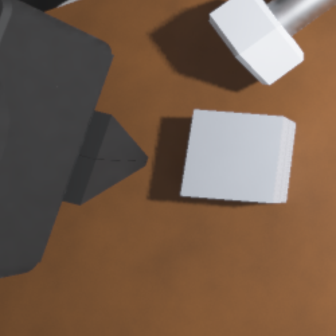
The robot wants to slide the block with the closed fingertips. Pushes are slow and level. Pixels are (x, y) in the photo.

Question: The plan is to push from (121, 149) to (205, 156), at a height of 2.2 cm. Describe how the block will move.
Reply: It slides along with almost no turn.
